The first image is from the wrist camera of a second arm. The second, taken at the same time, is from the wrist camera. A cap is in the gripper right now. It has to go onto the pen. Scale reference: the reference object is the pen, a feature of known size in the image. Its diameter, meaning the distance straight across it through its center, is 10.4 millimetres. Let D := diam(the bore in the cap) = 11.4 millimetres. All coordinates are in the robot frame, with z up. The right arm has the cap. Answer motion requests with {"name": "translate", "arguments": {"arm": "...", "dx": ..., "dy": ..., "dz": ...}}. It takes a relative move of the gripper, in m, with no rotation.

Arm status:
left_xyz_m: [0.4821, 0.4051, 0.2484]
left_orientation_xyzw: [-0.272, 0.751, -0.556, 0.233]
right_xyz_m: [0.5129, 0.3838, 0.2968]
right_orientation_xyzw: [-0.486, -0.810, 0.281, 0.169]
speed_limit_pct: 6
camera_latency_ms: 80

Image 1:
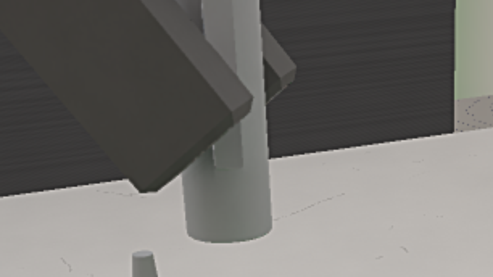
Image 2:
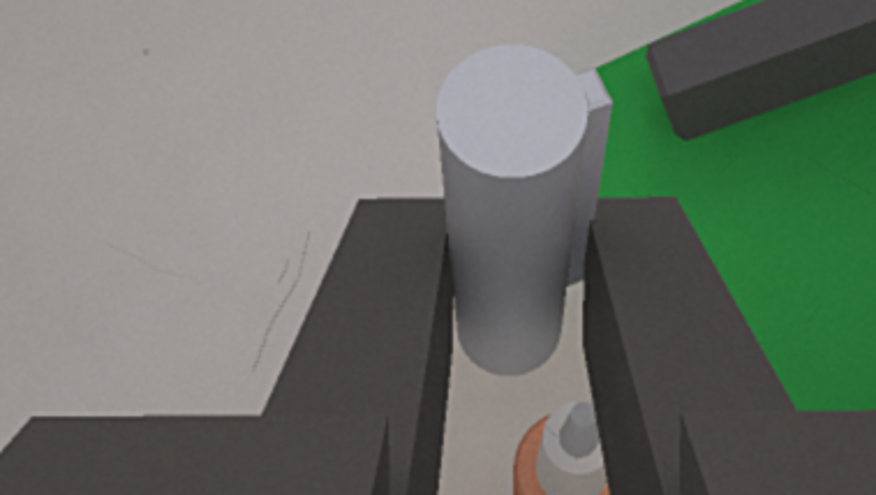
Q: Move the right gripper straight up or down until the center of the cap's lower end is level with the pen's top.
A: {"name": "translate", "arguments": {"arm": "right", "dx": 0.0000, "dy": 0.0000, "dz": -0.0011}}
